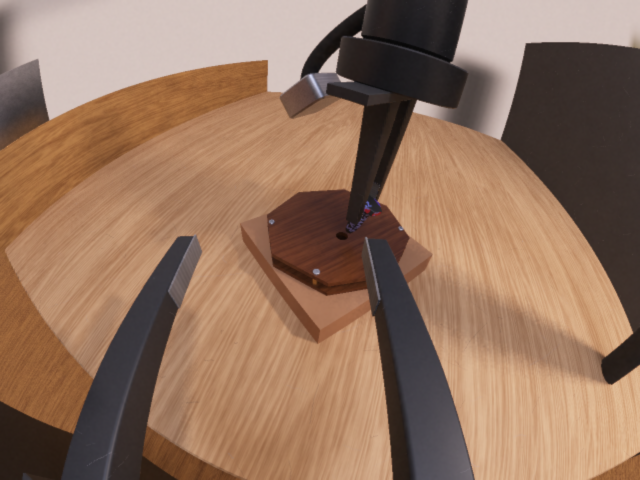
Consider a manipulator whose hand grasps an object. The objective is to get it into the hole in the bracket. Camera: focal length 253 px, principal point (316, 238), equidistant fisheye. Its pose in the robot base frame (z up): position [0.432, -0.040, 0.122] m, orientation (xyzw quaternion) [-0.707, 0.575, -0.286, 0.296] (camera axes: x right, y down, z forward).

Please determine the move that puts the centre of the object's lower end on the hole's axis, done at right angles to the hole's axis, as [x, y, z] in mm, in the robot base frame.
[2.8, 4.8, 0.0]
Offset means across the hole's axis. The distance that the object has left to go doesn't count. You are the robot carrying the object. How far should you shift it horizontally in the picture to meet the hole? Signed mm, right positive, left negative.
-5 mm
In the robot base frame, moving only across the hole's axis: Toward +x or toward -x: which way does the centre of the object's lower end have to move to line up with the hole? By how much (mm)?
+x, 3 mm
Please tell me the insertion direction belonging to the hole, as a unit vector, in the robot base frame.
[0.00, 0.00, -1.00]
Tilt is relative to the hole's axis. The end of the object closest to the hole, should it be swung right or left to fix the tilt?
It should be swung right.
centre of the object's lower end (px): (348, 230)
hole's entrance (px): (341, 236)
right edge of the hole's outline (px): (348, 237)
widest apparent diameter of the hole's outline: 12 px
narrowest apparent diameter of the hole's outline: 8 px
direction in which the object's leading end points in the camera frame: [-0.45, 0.60, 0.66]
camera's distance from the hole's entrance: 23.2 cm
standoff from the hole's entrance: 10 mm
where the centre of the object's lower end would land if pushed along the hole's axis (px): (346, 238)
